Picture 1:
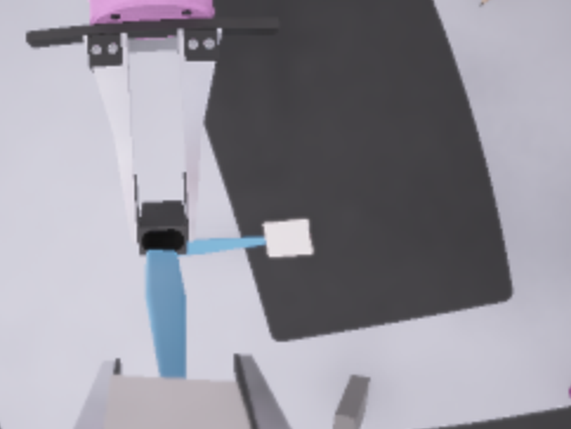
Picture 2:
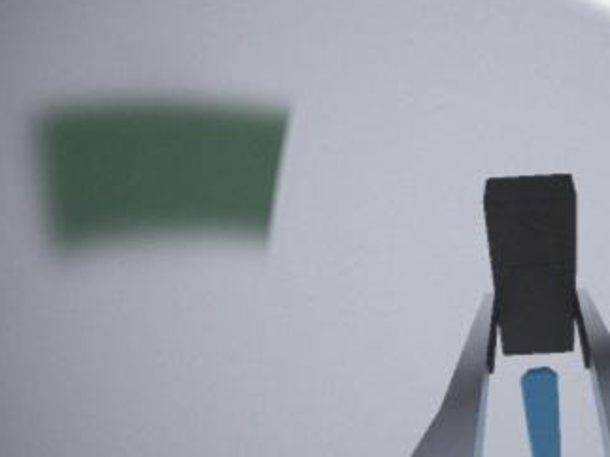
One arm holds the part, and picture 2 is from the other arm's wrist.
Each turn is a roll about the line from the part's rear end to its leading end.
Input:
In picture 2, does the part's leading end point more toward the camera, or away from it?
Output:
Toward

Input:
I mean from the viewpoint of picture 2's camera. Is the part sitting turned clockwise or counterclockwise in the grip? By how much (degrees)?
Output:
7.2 degrees counterclockwise

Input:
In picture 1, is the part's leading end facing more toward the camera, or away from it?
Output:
Away
